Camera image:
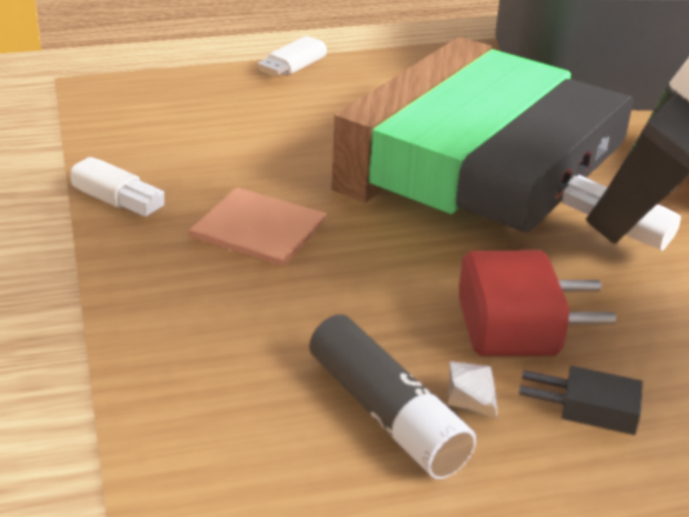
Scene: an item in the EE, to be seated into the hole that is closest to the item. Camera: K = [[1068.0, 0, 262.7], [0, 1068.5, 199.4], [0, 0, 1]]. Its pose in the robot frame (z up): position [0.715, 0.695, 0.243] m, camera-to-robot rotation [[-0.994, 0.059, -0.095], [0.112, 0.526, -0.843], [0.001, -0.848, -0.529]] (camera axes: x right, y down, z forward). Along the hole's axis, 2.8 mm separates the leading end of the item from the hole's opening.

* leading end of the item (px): (570, 189)
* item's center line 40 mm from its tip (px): (663, 230)
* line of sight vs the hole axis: 73 degrees
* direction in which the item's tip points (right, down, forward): [-0.75, -0.40, 0.53]
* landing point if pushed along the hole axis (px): (563, 186)
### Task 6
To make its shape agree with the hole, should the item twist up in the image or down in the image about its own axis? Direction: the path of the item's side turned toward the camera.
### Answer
up
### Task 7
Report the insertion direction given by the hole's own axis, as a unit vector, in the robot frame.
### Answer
[0.71, -0.70, 0.00]
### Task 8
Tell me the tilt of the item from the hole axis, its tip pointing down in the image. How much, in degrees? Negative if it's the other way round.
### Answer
-4
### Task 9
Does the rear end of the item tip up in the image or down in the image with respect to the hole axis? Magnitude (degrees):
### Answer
down, 4 degrees
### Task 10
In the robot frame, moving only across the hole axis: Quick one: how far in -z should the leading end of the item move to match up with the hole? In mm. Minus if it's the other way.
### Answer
-1.3
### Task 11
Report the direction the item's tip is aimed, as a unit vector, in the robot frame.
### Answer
[0.67, -0.74, 0.06]
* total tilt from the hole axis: 5 degrees
